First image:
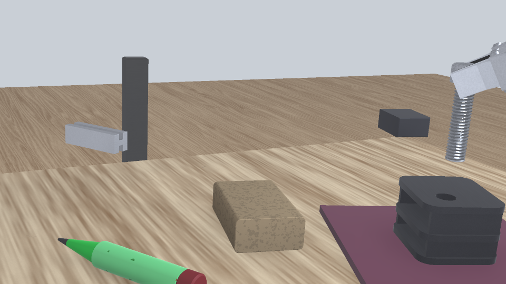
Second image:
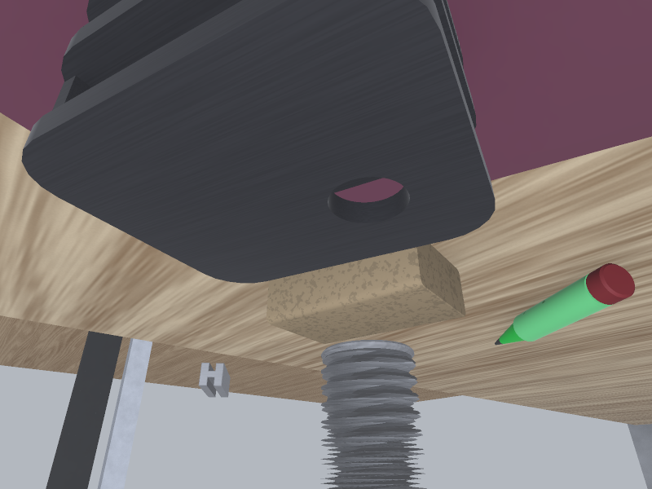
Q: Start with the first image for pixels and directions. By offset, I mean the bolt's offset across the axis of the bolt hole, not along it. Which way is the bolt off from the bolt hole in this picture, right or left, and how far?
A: Right, 2 mm
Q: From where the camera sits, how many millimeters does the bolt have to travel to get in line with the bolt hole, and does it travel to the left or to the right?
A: 2 mm, to the left
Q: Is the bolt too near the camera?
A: No
